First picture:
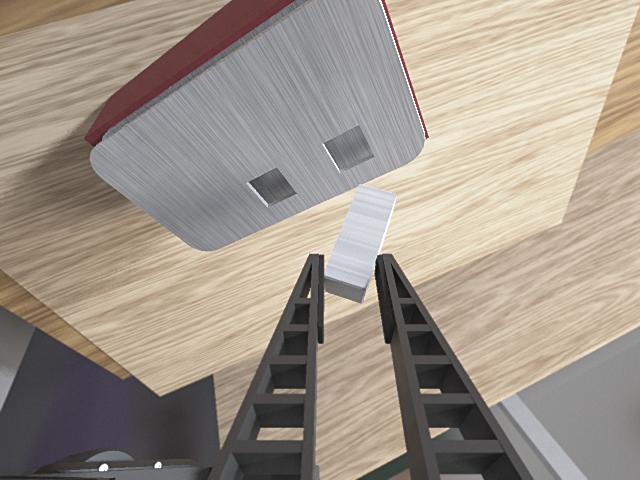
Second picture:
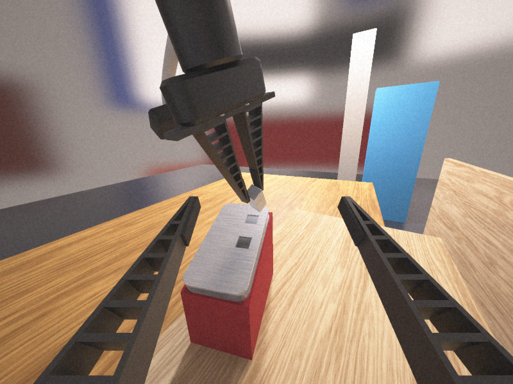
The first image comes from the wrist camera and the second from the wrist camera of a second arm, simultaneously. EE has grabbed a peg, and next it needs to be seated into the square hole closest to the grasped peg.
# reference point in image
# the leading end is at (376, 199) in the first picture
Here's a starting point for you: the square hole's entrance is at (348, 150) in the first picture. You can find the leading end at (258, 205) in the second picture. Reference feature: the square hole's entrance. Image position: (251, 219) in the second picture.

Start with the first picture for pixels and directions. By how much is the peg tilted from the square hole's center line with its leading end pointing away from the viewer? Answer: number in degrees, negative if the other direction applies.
-9

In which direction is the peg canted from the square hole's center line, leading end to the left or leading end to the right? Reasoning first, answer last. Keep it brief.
Leading end at (376, 199)
30 mm back along its center line: (356, 253)
If it were straight, that would be at (388, 246)
The difference has a component of 32.2 px to the left
At about 2.42 px/mm, that's 32.2 / 2.42 = 13.3 mm
Its back end leans asin(13.3 / 30) = 26° that way, so its leading end points to the right
Answer: right

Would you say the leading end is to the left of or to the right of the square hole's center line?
right

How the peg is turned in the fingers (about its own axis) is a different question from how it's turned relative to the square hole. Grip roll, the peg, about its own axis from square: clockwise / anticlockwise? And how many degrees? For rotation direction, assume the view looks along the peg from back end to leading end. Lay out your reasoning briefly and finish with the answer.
Across its leading end, its midline runs from (359, 195) to (392, 204)
Square in the fingers, that would run from (359, 194) to (392, 204)
So it's rolled about 2° anticlockwise
Answer: anticlockwise, 2°

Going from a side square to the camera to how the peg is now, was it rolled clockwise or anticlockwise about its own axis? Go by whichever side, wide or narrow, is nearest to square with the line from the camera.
anticlockwise

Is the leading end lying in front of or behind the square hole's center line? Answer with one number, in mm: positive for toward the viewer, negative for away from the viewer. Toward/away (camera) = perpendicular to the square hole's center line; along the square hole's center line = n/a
-12.3

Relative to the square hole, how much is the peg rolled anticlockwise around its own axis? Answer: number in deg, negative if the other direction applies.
-28

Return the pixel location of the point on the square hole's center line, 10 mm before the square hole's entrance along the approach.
(351, 161)

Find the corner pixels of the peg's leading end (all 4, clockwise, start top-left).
(360, 184), (395, 193), (390, 213), (358, 205)

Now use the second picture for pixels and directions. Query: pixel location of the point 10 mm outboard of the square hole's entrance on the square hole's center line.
(251, 214)

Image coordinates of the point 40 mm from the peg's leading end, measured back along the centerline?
(254, 194)

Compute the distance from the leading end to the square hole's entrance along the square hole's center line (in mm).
27.0 mm

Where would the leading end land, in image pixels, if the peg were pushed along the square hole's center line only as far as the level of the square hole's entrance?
(260, 217)

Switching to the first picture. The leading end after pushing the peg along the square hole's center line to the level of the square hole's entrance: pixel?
(367, 166)
